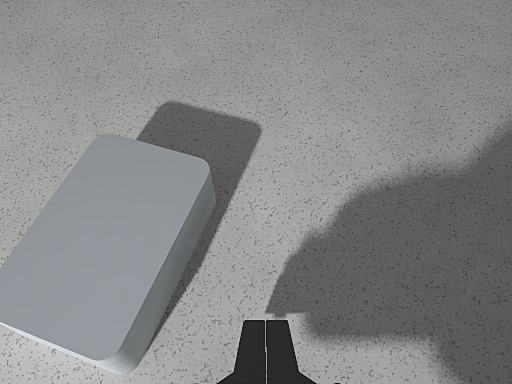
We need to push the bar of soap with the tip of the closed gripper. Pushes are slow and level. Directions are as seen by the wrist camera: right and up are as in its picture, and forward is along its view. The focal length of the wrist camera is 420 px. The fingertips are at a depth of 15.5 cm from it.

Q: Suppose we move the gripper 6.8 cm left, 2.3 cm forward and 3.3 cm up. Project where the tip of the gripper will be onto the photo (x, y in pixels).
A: [104, 234]

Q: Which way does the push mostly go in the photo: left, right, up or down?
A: left

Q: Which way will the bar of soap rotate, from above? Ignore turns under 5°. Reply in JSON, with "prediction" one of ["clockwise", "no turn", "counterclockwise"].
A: {"prediction": "no turn"}
